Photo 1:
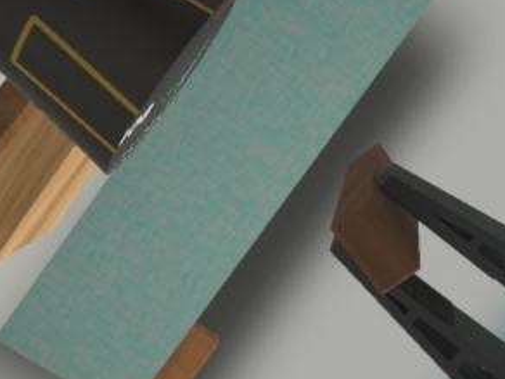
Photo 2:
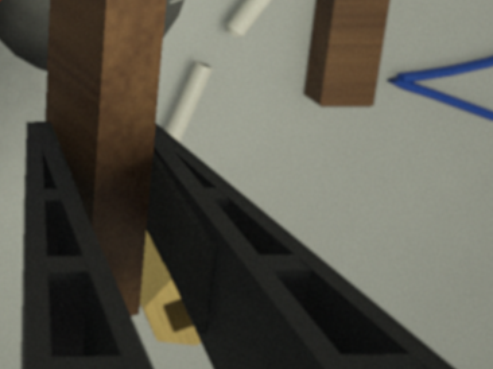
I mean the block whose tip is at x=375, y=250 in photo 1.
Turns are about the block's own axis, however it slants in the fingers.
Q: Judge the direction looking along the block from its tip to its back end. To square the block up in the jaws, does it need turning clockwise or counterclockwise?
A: Counterclockwise
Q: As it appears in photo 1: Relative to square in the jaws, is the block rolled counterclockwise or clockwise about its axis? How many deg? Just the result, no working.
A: Clockwise, 15.8°
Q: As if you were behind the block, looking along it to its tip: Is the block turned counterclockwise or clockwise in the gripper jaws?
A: Counterclockwise
